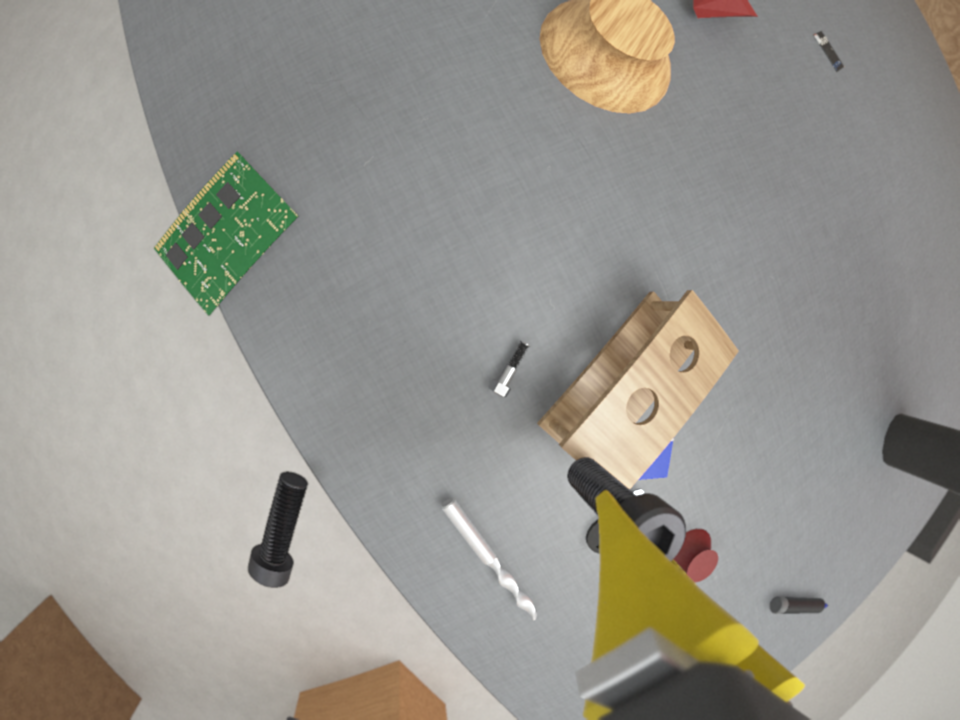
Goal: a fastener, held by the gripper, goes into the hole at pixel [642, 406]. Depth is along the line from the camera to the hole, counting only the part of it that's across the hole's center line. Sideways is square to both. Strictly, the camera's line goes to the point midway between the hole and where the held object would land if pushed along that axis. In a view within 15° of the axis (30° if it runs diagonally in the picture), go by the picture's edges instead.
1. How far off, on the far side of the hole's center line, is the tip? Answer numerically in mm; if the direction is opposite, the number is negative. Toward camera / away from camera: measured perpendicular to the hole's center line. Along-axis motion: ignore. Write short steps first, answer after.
Tip at (582, 473), hole at (642, 406)
Gap along the axis ≈ 1.5 mm
Pushed straight in, it lands at (581, 471)
Its miss has a component of 13.5 px nearer to the camera
Scale that way ≈ 1.87 px/mm
Offset = 13.5 / 1.87 = 7.2 mm
=> -7.2
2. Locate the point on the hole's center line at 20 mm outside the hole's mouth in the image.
(665, 417)
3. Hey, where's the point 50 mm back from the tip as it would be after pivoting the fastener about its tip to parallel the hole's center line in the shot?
(633, 524)
